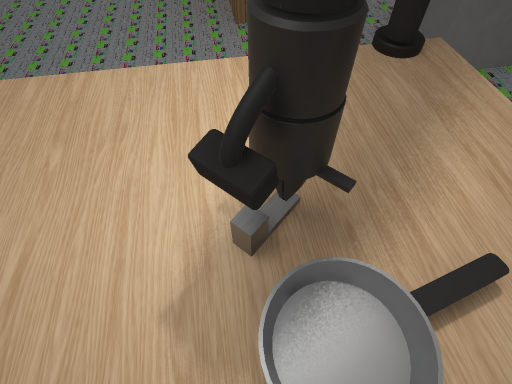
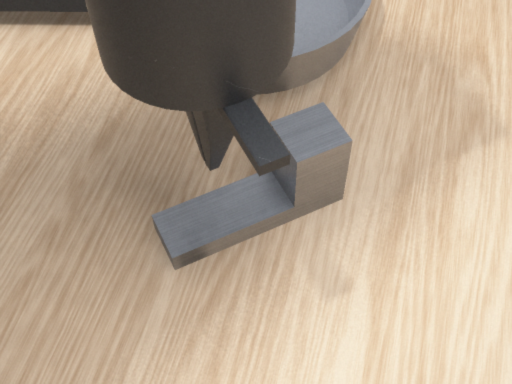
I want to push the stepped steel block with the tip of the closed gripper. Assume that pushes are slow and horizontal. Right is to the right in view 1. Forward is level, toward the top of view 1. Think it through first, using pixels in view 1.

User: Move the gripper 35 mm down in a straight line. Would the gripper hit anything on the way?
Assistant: Path of the gripper's tip: (284, 198) to (281, 216)
Height above the table: 38 mm to 3 mm
After 28 mm, a finger hits the stepped steel block at (281, 213).
Answer: Yes.
